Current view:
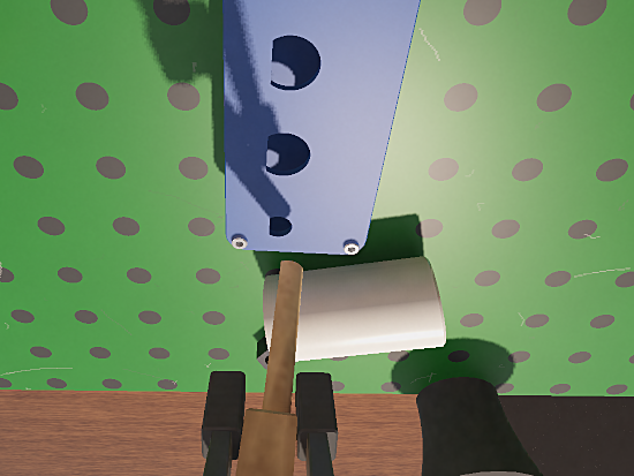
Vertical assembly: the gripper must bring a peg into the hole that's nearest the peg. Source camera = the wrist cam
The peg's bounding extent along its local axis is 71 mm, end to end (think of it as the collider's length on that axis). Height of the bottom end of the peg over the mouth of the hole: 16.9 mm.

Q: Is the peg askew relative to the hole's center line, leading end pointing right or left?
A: right
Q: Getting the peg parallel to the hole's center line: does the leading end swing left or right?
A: left
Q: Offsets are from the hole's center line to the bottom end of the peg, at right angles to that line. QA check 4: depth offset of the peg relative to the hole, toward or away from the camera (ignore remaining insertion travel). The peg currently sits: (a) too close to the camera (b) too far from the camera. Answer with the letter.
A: b
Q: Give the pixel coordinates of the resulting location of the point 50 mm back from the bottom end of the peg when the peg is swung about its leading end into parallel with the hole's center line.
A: [289, 419]
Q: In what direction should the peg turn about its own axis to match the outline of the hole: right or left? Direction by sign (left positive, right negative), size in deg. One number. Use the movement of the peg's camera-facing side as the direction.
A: -2.0
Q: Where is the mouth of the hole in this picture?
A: [277, 226]
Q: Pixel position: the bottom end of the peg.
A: [288, 268]
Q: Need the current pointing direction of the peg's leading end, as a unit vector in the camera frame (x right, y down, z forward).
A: [0.11, -0.63, 0.77]
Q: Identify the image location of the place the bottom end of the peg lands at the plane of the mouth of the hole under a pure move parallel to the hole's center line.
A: [288, 232]
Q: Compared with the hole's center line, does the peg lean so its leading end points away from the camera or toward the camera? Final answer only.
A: toward
